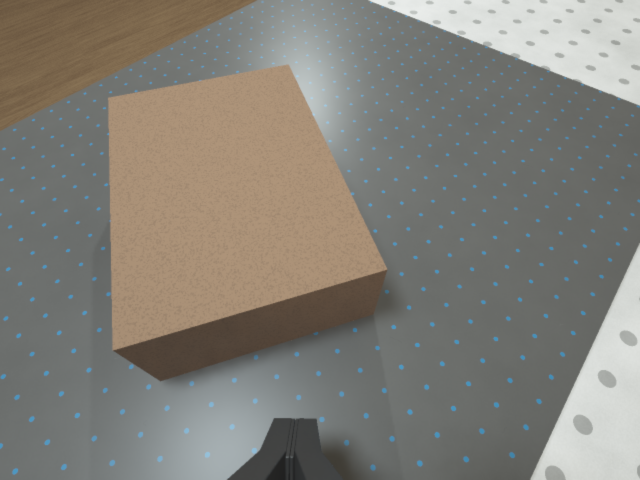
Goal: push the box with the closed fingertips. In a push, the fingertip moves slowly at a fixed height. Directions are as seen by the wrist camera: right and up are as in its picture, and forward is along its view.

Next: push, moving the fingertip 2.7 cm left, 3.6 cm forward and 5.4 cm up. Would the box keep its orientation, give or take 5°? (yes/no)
yes

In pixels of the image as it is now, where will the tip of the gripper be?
(243, 287)

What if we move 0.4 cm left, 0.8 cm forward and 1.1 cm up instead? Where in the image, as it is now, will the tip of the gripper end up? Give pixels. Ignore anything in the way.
(287, 403)

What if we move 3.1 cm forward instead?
(299, 406)
